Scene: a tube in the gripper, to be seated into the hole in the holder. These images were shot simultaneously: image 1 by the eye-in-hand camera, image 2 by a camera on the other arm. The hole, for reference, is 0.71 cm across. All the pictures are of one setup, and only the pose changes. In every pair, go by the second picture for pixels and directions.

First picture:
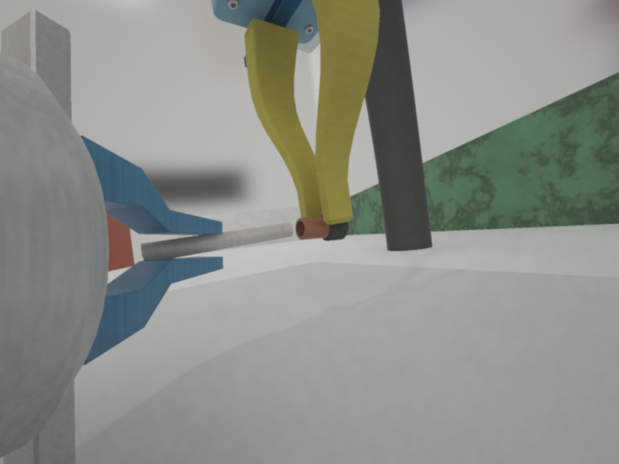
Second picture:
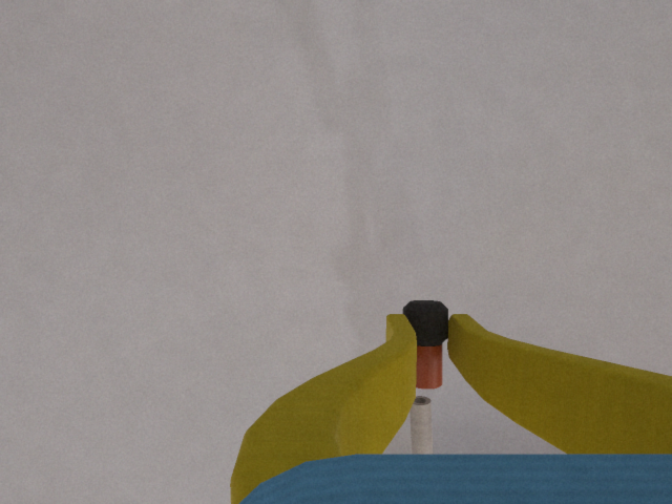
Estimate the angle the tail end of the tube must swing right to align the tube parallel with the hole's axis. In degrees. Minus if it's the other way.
-2.5

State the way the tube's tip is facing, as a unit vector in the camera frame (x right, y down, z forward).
[-0.06, -0.99, -0.12]

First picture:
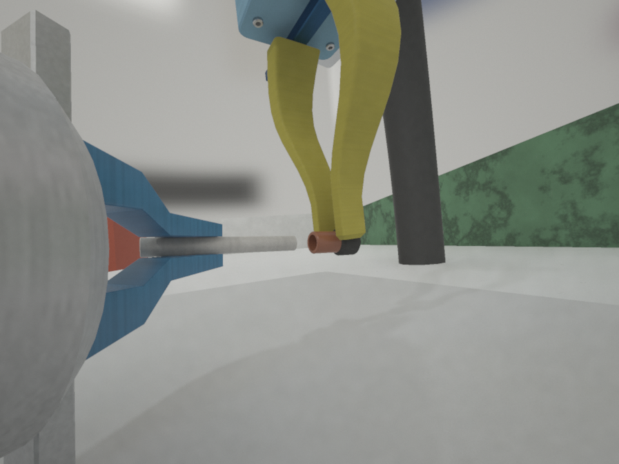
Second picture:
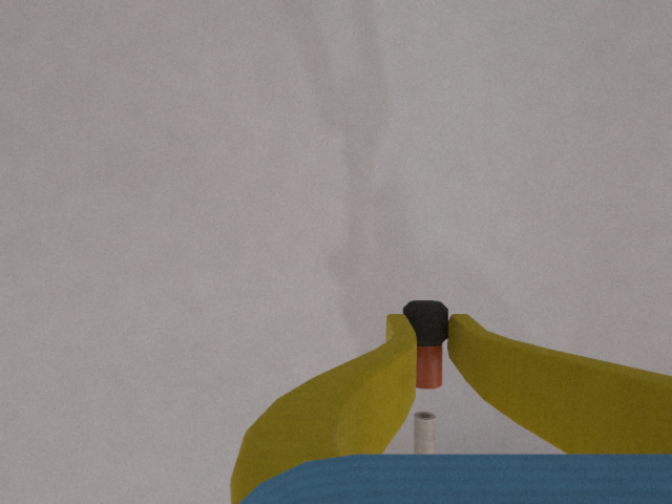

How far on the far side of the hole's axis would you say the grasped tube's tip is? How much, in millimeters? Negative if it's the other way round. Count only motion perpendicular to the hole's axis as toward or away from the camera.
0.0

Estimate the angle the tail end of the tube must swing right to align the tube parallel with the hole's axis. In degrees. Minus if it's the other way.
0.0

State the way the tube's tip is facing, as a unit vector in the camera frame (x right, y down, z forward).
[0.00, -1.00, -0.04]

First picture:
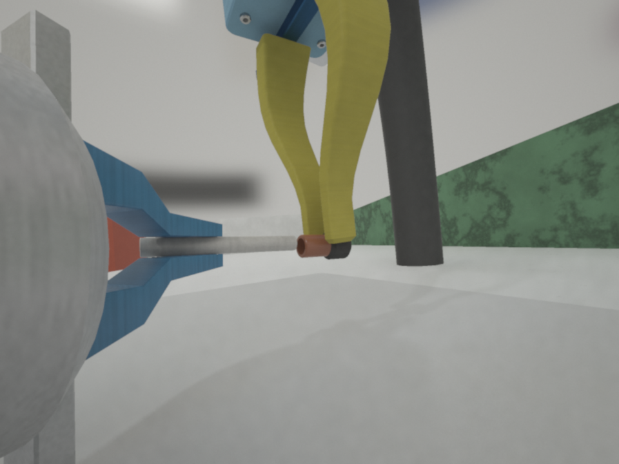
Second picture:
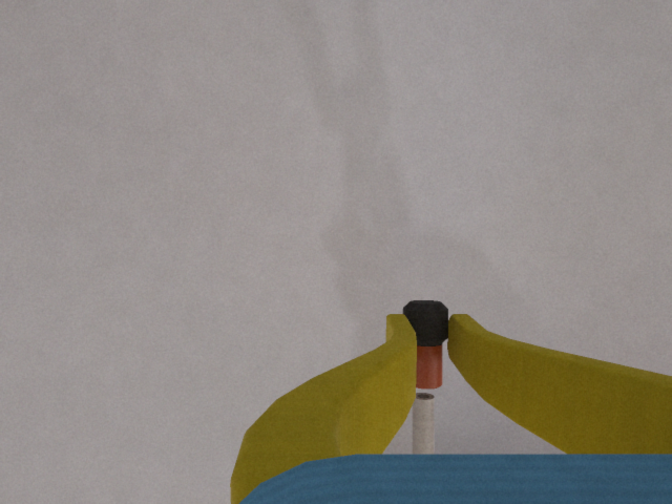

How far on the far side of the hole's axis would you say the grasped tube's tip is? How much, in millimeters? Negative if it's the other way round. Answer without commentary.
-1.6

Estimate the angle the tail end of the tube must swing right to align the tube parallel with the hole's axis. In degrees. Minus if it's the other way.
0.0

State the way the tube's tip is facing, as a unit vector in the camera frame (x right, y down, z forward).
[0.00, -1.00, -0.04]

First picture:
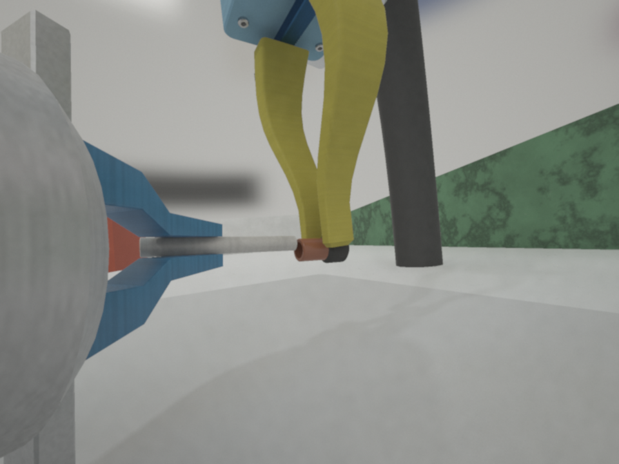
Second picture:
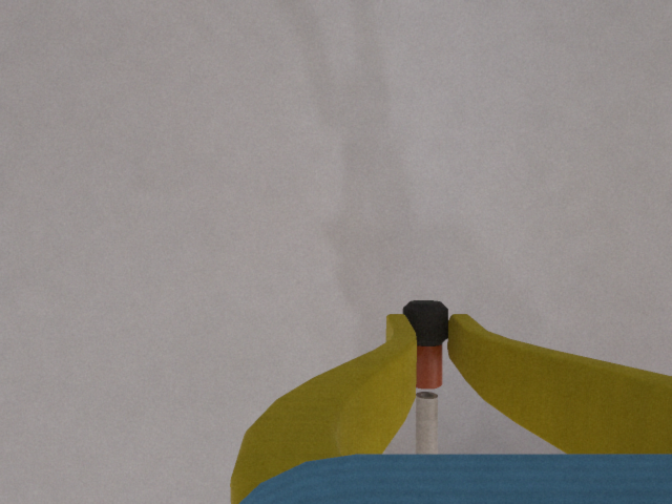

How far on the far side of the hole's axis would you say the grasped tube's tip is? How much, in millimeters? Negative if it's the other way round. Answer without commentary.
-3.0

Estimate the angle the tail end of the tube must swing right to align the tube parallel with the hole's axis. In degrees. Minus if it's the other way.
0.0

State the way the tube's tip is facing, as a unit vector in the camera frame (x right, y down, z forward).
[0.00, -1.00, -0.04]

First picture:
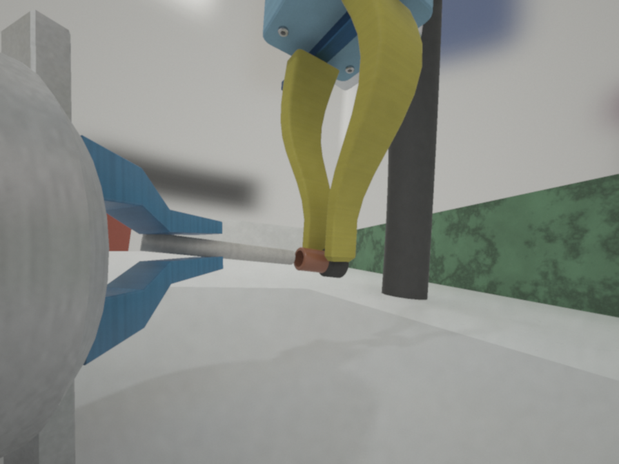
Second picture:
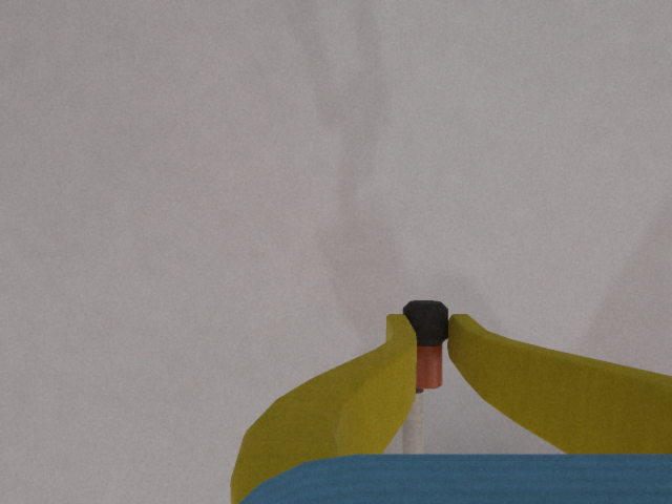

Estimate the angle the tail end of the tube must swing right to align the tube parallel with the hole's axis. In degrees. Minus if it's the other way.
-0.3

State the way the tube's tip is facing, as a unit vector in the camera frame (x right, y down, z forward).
[-0.01, -1.00, -0.06]

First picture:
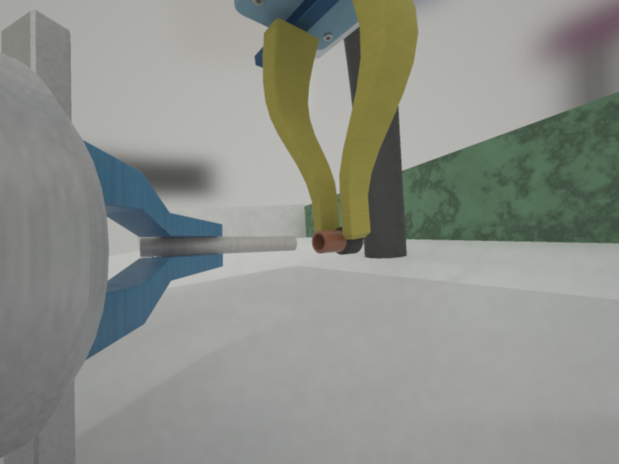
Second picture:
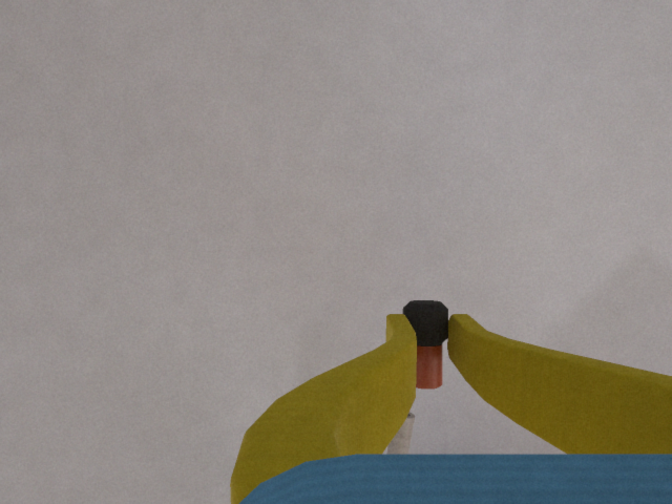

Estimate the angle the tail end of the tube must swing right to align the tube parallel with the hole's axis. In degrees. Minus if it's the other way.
9.3

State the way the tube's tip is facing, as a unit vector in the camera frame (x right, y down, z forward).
[0.17, -0.99, -0.02]
